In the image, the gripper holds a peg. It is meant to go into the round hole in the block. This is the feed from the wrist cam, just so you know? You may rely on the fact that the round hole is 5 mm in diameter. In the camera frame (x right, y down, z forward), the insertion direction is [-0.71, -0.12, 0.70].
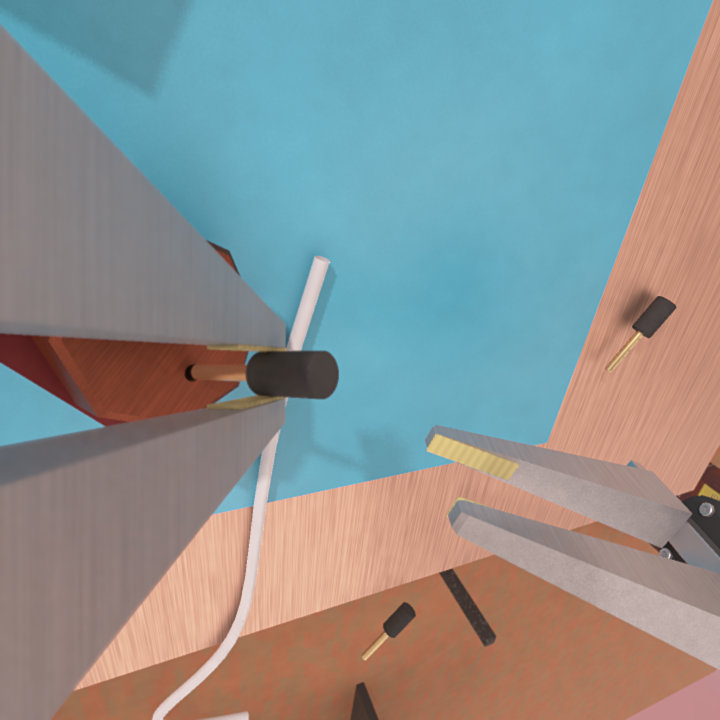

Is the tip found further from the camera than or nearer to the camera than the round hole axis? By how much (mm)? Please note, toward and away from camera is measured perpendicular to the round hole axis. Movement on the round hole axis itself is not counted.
0 mm
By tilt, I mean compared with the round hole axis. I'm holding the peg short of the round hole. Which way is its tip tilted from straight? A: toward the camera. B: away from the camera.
A
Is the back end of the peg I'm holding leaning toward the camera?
No.
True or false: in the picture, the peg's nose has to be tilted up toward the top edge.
True
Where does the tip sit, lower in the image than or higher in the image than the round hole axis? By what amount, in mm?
1 mm higher
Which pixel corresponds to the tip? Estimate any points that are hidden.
(197, 372)
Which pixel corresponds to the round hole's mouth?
(192, 373)
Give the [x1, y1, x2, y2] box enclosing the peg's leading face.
[191, 365, 202, 378]
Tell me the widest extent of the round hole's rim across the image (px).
18
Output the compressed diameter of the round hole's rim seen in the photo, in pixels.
16
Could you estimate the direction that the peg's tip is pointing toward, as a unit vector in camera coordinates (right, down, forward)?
[-0.80, 0.00, 0.60]
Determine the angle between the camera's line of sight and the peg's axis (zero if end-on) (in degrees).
36
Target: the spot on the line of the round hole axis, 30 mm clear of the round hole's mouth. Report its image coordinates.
(252, 390)
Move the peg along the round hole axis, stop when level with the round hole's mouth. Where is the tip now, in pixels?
(192, 370)
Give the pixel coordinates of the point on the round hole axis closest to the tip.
(197, 374)
